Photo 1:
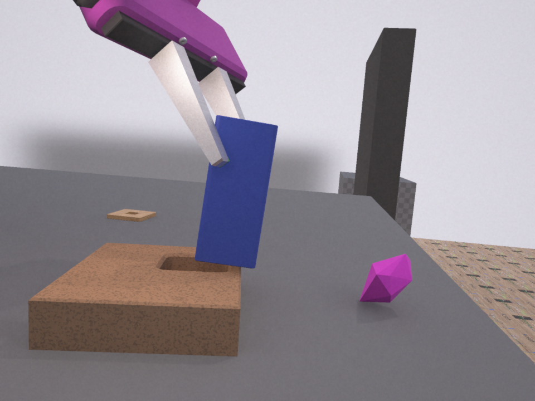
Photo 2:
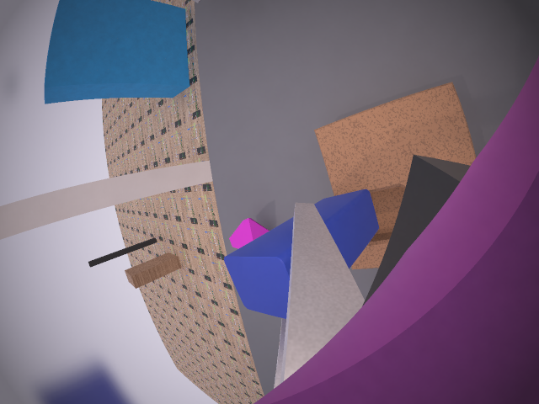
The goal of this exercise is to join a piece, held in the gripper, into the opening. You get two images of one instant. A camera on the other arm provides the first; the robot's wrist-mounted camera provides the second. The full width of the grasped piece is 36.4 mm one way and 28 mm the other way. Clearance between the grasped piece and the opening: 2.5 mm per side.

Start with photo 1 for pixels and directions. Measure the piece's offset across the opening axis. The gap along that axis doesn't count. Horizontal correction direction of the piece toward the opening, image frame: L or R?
L
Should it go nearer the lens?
No
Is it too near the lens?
Yes
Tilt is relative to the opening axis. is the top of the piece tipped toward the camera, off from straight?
no
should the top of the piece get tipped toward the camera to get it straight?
yes
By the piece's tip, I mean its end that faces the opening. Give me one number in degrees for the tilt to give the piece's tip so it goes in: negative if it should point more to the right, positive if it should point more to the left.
-6°
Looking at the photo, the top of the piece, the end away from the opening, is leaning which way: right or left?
right
